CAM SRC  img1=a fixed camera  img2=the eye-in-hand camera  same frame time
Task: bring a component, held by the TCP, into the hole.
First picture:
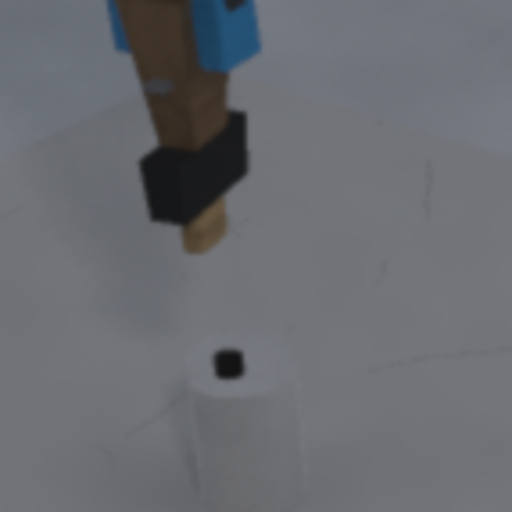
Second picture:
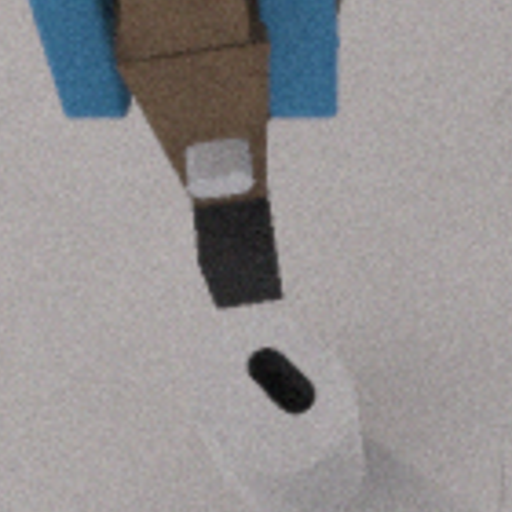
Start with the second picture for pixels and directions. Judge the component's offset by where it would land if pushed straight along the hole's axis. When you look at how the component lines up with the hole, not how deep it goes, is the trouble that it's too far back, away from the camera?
Yes
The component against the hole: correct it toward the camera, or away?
toward the camera
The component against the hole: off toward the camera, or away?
away
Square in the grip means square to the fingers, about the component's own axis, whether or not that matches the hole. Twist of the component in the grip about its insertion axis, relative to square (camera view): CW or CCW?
CCW
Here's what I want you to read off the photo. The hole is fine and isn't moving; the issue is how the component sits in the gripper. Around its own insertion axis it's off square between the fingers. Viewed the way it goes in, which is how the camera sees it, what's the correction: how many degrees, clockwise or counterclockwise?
9 degrees clockwise
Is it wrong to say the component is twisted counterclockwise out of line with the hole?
Yes
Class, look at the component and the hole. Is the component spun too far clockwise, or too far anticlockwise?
clockwise
